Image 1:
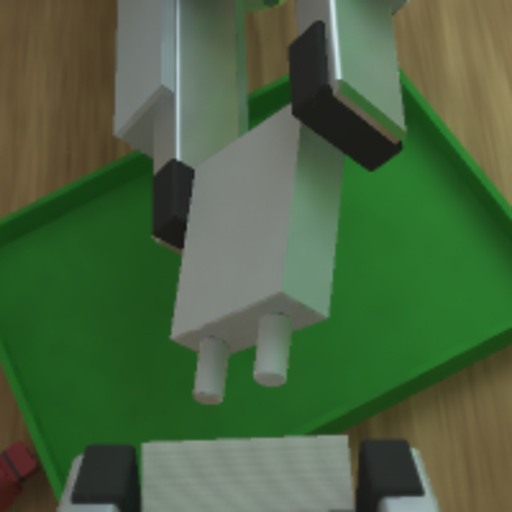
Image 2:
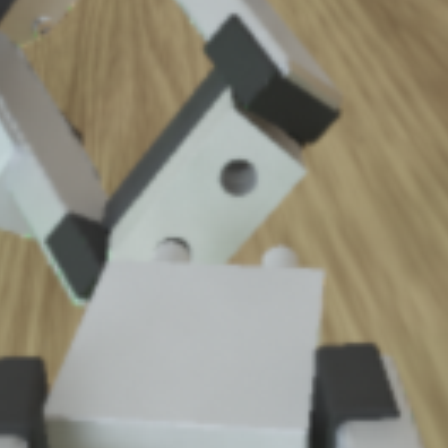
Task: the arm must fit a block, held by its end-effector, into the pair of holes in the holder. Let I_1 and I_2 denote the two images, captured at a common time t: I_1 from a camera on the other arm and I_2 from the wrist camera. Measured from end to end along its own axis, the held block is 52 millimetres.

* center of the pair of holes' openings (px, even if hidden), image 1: (245, 456)
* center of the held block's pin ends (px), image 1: (237, 391)
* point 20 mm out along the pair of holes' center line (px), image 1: (240, 354)
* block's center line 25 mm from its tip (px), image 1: (252, 270)
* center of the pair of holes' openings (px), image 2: (205, 217)
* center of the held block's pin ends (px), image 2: (226, 258)
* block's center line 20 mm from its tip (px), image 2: (209, 323)
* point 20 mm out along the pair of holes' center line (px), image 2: (208, 265)
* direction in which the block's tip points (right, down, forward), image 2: [0.12, -0.63, 0.77]
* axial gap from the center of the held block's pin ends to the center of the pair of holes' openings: 14.1 mm
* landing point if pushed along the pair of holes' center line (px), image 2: (222, 224)
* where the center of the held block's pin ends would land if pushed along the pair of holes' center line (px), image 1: (240, 462)
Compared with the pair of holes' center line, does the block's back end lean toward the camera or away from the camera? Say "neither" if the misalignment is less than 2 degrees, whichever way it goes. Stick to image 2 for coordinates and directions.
away
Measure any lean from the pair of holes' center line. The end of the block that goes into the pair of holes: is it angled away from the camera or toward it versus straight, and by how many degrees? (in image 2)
Toward the camera, 4°
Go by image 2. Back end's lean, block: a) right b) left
b
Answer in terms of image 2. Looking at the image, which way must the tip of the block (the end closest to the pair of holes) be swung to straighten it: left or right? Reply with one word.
left
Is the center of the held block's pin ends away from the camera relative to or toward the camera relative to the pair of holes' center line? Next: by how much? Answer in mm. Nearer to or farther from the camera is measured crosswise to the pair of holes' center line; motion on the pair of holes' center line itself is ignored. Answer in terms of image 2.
away, 1.7 mm
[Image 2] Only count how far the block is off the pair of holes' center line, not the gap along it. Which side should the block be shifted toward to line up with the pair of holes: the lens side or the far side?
the lens side
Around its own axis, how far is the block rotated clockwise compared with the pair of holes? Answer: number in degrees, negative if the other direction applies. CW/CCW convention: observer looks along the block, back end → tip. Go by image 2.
49
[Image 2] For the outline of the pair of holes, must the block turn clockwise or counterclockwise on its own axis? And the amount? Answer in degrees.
counterclockwise, 49 degrees
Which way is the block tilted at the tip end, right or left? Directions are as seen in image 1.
Left
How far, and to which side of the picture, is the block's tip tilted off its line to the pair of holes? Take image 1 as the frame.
9° to the left
